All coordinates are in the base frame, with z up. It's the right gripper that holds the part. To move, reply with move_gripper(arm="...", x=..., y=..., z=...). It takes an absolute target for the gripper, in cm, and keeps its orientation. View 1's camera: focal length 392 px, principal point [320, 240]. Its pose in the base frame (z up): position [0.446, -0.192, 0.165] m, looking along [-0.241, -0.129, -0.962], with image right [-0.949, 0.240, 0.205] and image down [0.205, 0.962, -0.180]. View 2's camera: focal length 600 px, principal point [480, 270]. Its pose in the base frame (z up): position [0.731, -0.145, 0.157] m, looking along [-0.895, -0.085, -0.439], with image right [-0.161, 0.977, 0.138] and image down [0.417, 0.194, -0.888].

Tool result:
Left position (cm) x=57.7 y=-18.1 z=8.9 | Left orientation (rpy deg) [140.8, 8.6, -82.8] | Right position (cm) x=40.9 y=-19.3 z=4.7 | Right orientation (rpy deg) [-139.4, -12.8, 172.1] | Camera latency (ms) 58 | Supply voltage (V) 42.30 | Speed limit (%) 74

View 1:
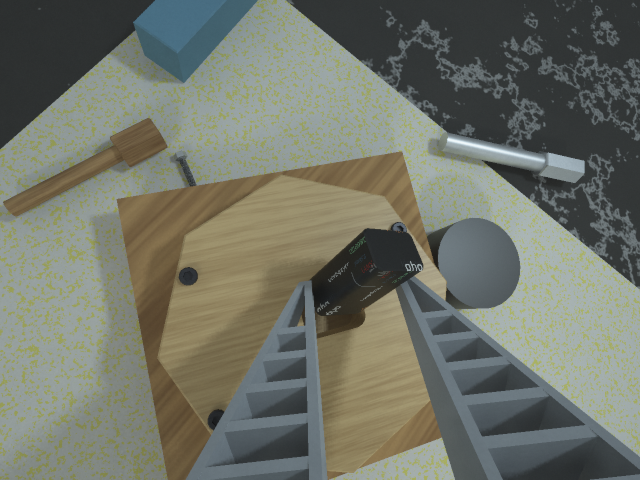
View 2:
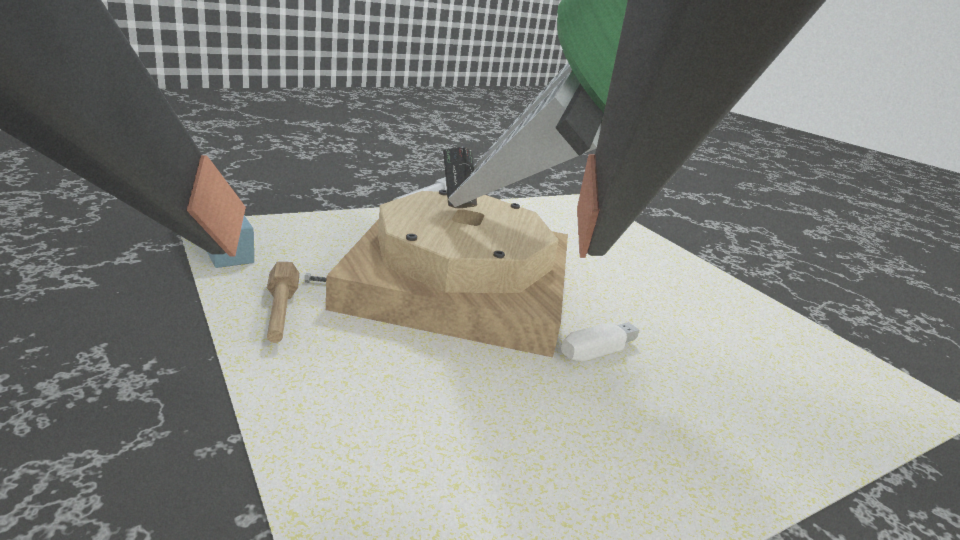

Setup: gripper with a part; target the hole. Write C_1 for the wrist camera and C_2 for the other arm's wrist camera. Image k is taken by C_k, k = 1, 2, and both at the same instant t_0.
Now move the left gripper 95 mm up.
move_gripper(arm="left", x=57.7, y=-18.1, z=18.4)
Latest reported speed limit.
74%
